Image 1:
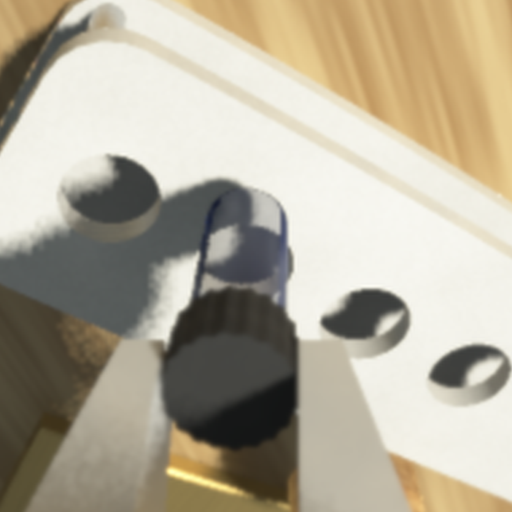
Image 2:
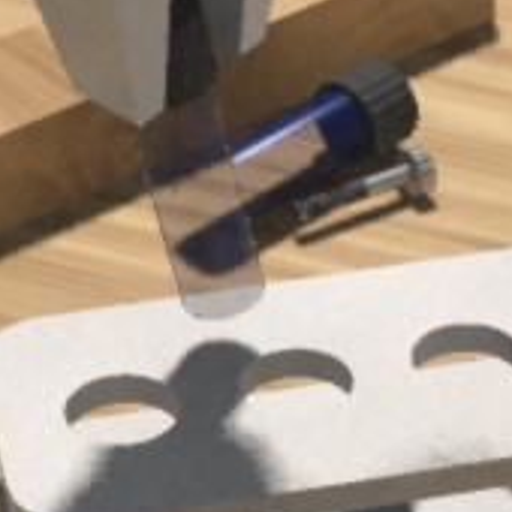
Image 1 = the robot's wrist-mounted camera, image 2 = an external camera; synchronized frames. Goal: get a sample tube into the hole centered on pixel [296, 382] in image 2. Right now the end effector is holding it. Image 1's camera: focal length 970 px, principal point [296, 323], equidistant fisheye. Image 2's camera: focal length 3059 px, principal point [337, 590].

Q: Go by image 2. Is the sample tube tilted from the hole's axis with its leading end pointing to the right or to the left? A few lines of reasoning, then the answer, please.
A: Leading end at [225, 298]
20 mm back along its center line: [185, 157]
If it were straight, that would be at [219, 159]
The difference has a component of 33.7 px to the left
At about 8.48 px/mm, that's 33.7 / 8.48 = 4.0 mm
Its tail end leans asin(4.0 / 20) = 12° that way, so its leading end points to the right
Answer: Right

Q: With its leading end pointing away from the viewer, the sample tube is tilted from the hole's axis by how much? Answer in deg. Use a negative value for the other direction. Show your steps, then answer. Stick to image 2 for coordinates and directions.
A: If it were straight, the sample tube would be seen about 55° from end-on
It's seen about 60° from end-on
Its tail end leans 60 - 55 = 5° away from the viewer, so its leading end points toward the viewer
Answer: -5

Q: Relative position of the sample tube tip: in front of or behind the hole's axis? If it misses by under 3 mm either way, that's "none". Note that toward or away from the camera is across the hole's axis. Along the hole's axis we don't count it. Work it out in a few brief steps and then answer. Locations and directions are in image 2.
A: Image 2: leading end at [225, 298], hole at [296, 382]
Image 1: leading end at [247, 222], hole at [244, 265]
Let g be the gap along the axis, d the offset away from image 2's camera, and s the offset to the right in image 2
s ≈ -8.3 mm
In image 2 it looks 10.4 mm out along the axis: 0.8 g + 0.6 d + 0.01 s = 10.4
In image 1 it looks -5.4 mm out along the axis: 0.61 g - 0.53 d + 0.59 s = -5.4
Solving: g = 6.7 mm, d = 8.6 mm
Answer: Behind
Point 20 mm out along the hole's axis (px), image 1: [253, 362]
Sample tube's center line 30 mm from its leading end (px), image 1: [234, 344]
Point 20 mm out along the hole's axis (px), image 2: [292, 245]
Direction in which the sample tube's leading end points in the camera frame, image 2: [0.21, 0.78, 0.59]
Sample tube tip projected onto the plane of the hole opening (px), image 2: [226, 343]
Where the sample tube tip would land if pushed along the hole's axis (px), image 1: [244, 194]
